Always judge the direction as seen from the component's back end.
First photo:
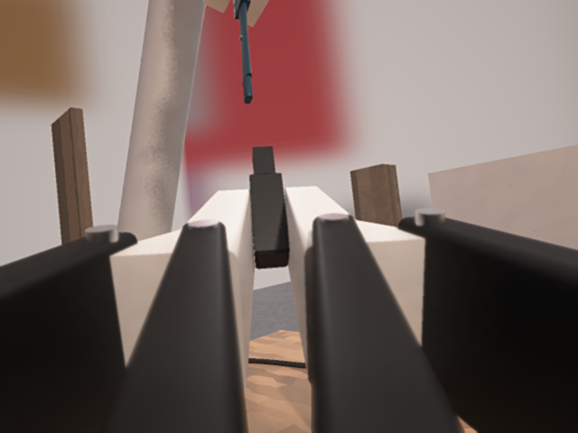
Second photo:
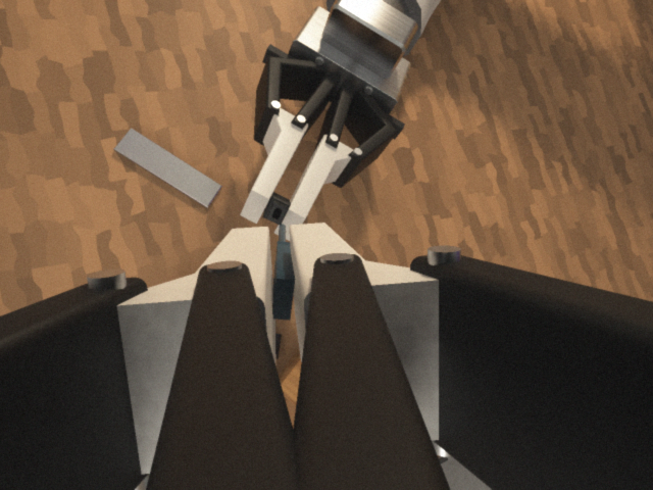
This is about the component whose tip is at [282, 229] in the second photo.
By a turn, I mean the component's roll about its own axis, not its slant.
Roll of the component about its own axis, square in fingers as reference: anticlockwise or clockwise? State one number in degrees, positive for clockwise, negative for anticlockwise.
10
